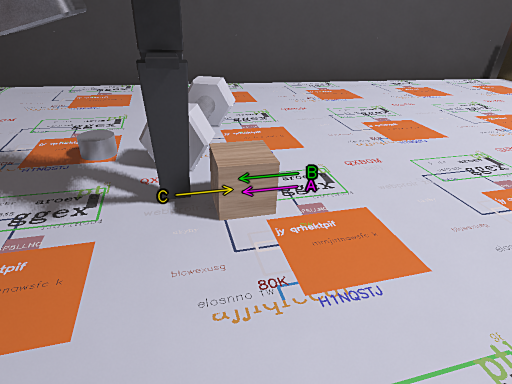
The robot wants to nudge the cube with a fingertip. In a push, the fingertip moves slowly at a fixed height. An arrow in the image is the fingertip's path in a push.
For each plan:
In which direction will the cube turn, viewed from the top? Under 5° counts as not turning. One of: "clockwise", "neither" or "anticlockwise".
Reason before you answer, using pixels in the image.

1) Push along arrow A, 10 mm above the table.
Center of mass: [242, 178]
Path: [297, 186] to [243, 191]
The line of the push goes through the center of mass.
That leaves almost no lever to turn it.
Answer: neither
